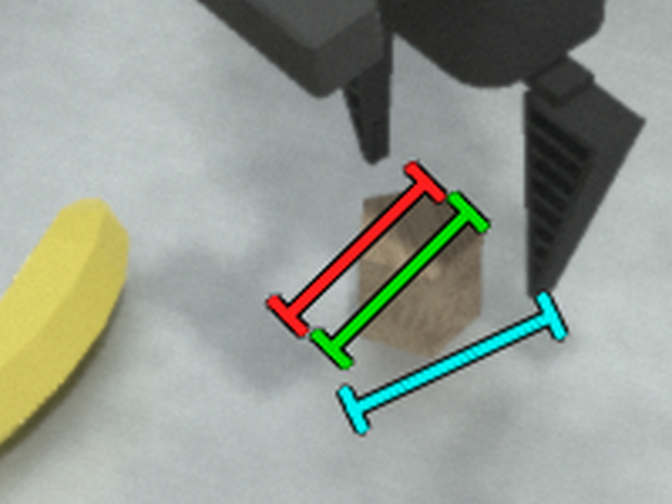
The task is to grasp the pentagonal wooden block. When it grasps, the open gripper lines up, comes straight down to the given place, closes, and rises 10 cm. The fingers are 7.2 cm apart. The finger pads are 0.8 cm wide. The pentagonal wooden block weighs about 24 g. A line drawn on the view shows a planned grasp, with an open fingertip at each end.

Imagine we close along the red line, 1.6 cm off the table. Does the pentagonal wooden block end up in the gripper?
No
